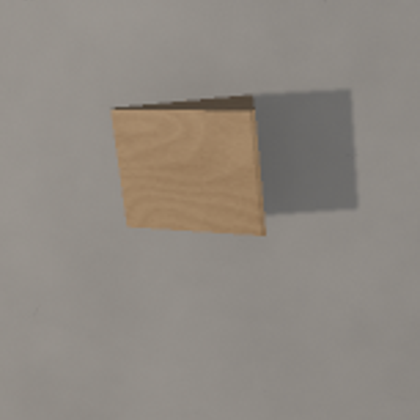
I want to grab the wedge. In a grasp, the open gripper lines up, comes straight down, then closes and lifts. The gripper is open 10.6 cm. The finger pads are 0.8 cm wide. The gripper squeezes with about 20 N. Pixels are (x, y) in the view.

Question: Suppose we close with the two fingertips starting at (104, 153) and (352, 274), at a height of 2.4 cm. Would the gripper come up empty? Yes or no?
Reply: Yes
